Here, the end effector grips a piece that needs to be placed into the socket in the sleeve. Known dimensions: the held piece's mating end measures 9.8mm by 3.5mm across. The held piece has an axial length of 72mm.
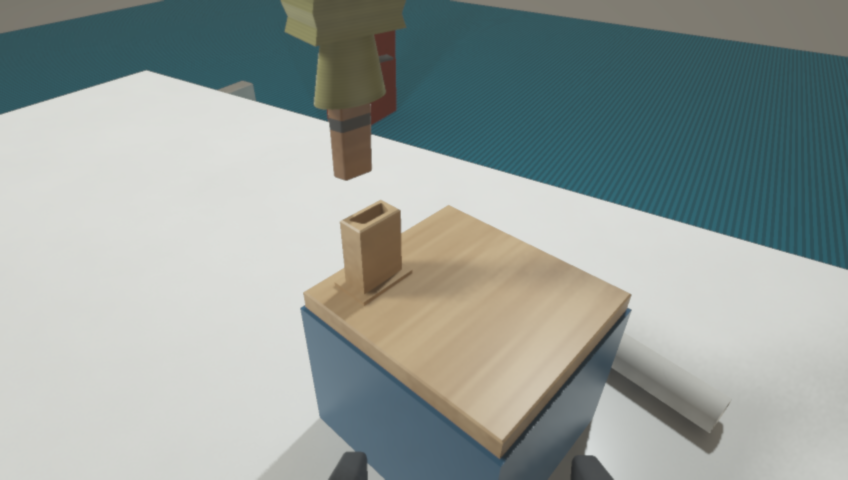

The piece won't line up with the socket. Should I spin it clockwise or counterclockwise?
Spin it 6.4° counterclockwise.
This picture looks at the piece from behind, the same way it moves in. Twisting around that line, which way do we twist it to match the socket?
Counterclockwise.
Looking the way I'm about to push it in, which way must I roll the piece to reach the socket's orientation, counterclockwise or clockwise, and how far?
Counterclockwise, 6.4°.
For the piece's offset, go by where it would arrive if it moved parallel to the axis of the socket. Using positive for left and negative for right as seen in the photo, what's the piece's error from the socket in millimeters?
+3.0 mm
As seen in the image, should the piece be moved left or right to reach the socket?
Right
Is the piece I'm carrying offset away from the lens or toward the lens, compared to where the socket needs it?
It's offset away from the lens.
